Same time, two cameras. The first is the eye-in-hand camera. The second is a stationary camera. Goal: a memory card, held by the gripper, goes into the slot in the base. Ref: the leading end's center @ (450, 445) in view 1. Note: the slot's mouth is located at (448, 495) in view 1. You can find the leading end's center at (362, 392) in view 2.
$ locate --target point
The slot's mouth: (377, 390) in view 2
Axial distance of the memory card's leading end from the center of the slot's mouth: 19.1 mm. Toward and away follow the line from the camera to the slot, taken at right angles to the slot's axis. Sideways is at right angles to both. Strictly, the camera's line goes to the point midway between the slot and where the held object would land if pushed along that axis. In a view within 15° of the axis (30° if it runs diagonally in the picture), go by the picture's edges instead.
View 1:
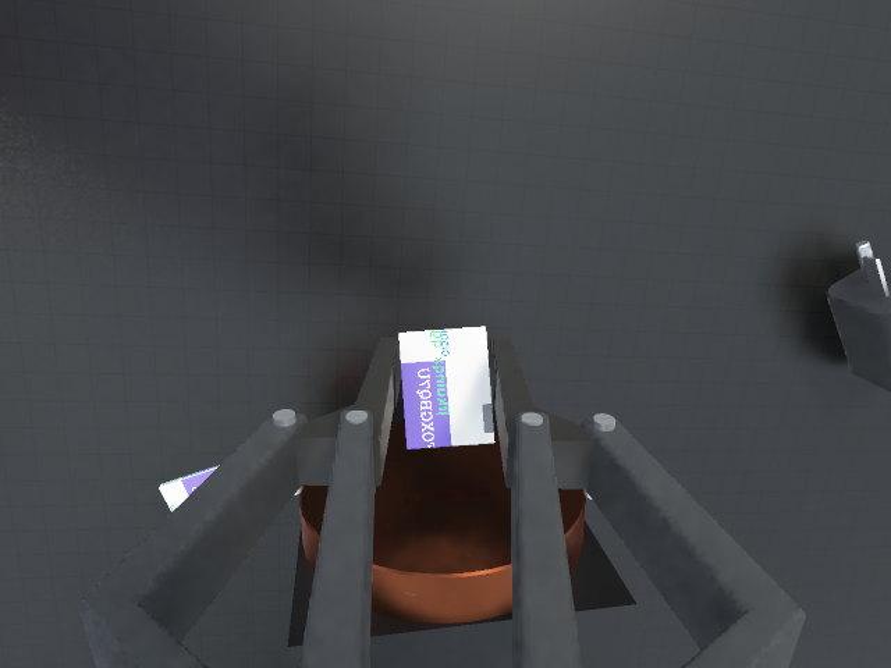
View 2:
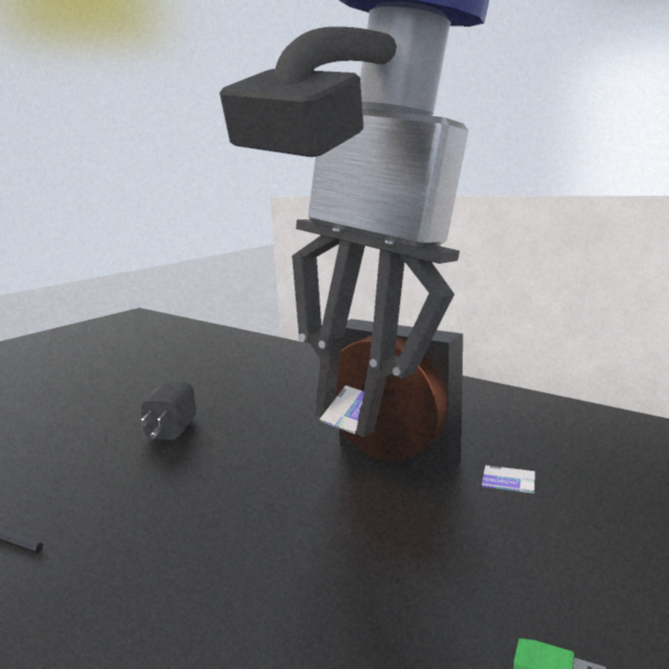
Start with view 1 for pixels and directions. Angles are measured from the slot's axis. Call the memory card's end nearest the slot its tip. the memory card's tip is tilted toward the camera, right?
yes
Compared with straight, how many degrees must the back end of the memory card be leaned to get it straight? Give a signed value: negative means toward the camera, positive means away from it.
-20°
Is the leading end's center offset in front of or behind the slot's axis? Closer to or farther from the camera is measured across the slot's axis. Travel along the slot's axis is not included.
in front
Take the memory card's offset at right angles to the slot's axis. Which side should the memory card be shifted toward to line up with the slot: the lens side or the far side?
the far side
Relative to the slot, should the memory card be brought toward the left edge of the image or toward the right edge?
It should be brought toward the left edge.
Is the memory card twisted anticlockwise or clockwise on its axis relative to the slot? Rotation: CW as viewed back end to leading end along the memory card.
clockwise
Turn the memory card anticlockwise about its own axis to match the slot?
yes
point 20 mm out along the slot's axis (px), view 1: (448, 433)
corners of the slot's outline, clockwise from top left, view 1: (403, 495), (489, 487), (493, 495), (404, 503)
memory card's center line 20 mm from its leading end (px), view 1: (445, 373)
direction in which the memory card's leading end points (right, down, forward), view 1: [0.07, 1.00, -0.04]
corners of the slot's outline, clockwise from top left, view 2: (361, 383), (394, 390), (395, 396), (361, 389)
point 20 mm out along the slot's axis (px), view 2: (361, 400)
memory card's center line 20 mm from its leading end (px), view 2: (346, 413)
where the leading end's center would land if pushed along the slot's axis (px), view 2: (377, 382)
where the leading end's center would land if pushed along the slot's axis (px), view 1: (450, 505)
